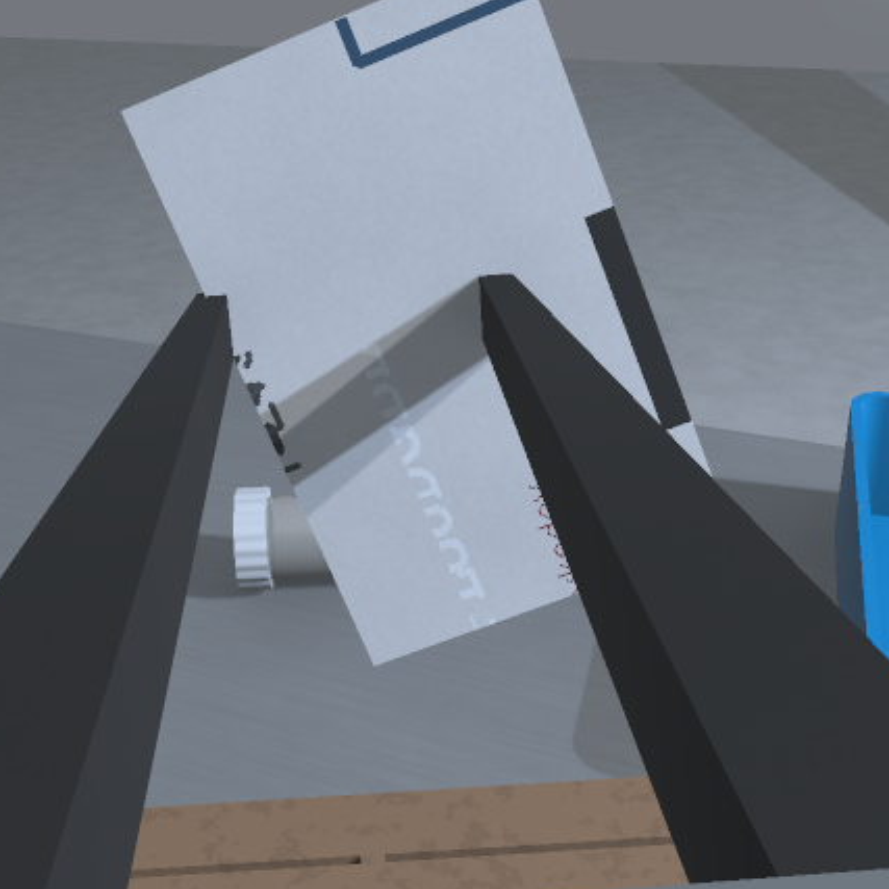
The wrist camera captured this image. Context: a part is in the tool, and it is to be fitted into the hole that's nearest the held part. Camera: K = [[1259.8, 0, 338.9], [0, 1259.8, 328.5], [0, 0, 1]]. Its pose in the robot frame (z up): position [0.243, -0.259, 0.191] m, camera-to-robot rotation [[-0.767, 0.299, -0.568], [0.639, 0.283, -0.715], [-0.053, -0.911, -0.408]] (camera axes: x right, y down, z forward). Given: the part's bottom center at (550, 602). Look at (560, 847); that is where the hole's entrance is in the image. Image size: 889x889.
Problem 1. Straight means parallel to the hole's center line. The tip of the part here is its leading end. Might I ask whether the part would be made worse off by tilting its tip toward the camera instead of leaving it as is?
Yes
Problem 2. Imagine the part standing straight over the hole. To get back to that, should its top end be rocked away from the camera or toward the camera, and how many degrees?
Toward the camera, 5 degrees.
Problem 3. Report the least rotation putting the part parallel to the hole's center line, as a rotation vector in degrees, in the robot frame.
[-19, -10, 0]
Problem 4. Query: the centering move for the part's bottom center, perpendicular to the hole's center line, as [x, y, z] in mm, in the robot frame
[-0.3, 2.7, 0.0]
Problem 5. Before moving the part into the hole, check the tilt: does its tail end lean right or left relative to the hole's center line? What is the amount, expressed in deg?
21° left
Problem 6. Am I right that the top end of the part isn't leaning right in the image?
Yes
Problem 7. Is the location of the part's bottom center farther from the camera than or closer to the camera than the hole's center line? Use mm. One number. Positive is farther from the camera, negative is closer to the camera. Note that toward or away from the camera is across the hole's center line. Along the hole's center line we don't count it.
+1.6
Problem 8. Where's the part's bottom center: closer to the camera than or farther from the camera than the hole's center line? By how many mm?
1.6 mm farther
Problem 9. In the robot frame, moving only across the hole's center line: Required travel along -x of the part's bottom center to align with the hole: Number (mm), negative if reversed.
+0.3
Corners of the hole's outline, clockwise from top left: (389, 853), (730, 832), (733, 840), (390, 861)
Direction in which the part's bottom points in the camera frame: [0.38, 0.89, 0.24]
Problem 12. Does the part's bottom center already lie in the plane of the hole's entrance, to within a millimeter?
No
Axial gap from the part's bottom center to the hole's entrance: 44.8 mm
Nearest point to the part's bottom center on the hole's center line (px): (566, 610)
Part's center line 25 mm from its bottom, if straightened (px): (553, 448)
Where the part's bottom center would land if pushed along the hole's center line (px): (546, 838)
